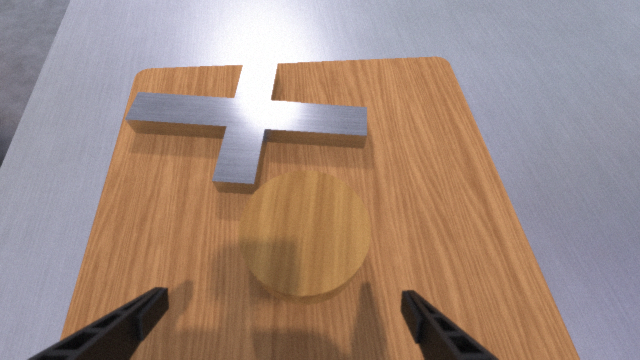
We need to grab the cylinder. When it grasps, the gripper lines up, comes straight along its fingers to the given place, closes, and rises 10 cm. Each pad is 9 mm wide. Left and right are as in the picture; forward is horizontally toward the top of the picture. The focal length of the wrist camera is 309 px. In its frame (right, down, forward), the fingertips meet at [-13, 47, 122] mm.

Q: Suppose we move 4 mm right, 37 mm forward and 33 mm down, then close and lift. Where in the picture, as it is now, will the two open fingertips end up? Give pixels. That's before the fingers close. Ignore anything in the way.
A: [217, 235] and [385, 238]

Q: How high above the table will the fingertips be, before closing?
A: 19 mm

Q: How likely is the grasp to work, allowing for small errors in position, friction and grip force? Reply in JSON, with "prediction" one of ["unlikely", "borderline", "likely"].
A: {"prediction": "likely"}

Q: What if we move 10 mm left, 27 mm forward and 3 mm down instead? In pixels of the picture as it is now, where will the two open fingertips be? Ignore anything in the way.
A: [163, 233] and [368, 236]

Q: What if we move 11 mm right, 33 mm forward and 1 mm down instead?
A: [211, 221] and [413, 224]

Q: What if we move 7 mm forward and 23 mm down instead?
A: [192, 290] and [386, 293]
